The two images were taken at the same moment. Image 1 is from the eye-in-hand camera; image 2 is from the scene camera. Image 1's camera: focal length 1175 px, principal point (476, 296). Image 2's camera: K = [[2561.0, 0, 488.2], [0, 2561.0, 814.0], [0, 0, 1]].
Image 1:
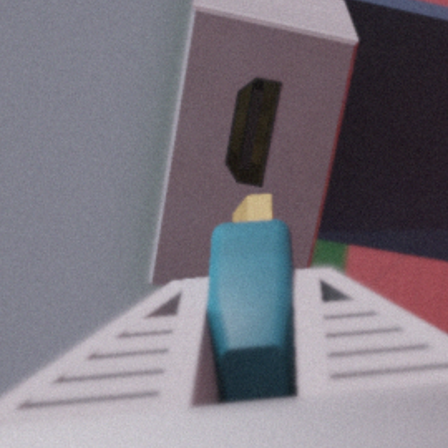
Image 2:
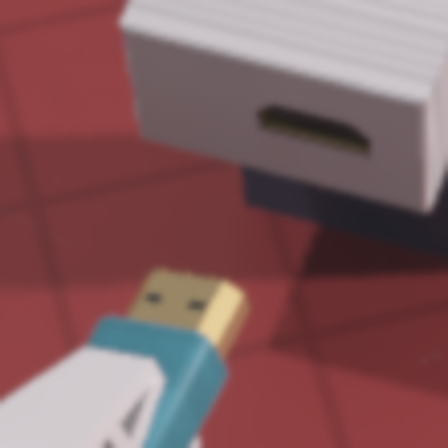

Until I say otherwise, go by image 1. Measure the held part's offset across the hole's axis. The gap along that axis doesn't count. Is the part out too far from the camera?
Yes

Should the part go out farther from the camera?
No

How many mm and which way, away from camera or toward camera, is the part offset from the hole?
6.8 mm away from the camera.

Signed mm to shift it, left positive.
0.8 mm

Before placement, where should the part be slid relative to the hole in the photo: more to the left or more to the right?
It should be slid more to the left.

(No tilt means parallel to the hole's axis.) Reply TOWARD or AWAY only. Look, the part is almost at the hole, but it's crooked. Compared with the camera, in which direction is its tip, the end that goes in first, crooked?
TOWARD

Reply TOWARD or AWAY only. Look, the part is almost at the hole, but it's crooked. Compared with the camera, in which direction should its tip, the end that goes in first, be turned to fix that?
AWAY

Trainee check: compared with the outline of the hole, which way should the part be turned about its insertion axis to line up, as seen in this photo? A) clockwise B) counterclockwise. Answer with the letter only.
A

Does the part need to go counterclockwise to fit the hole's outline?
No

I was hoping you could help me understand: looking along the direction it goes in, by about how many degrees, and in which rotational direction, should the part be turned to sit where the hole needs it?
16° clockwise
